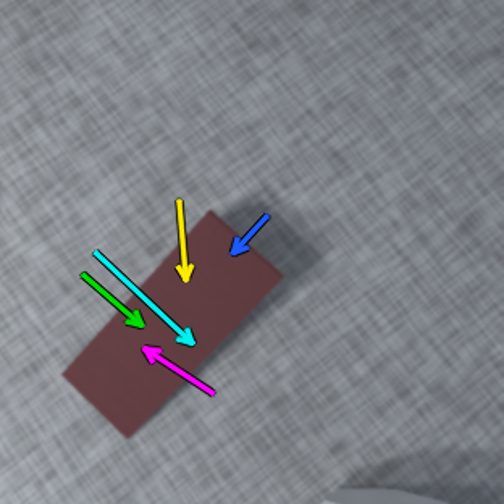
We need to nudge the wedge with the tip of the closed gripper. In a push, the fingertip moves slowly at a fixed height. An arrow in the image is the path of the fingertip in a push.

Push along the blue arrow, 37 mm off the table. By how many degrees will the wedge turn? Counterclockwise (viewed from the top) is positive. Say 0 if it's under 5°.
0
